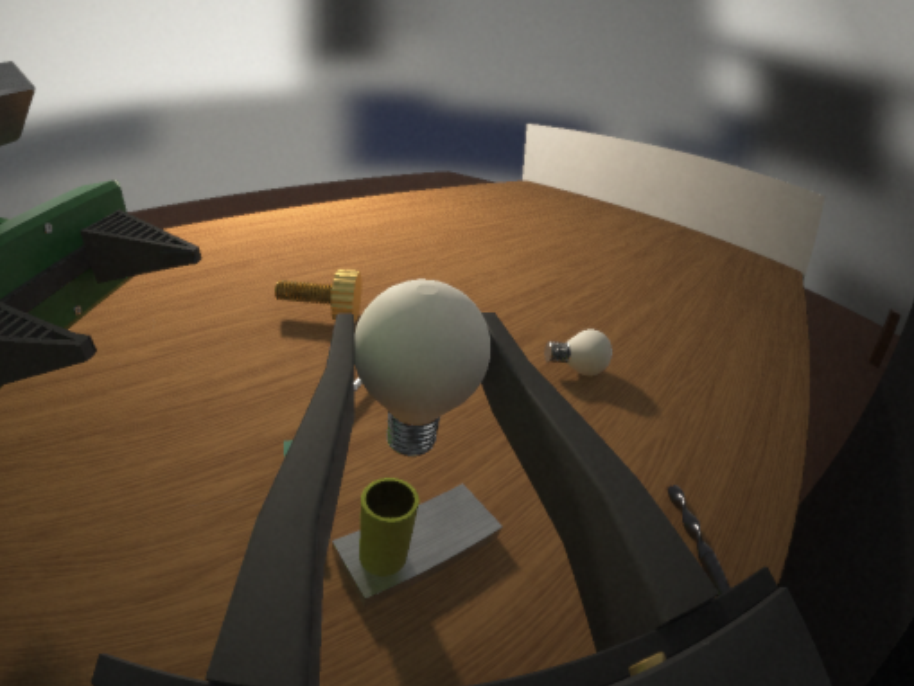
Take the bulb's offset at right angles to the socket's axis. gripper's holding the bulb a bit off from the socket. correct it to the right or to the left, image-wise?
to the left
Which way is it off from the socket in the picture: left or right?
Right
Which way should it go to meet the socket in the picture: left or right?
Left
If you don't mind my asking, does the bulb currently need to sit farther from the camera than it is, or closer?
closer
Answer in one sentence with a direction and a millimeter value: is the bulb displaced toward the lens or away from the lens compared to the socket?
It is displaced 3.8 mm away from the lens.
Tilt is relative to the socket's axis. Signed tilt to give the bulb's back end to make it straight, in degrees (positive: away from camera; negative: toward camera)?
+5°
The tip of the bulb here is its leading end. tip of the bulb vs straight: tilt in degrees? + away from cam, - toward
+5°
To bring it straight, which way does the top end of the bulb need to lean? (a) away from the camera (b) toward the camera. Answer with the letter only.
a
